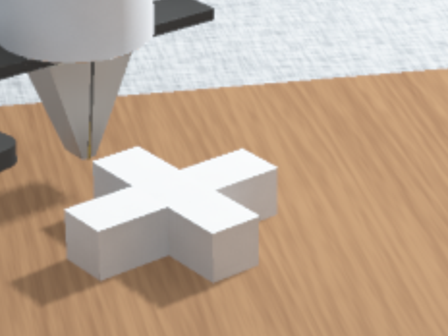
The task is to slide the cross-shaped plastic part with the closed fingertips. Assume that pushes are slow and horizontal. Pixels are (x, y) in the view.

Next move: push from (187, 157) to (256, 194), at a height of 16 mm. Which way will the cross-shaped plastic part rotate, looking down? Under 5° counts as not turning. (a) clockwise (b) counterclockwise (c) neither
a
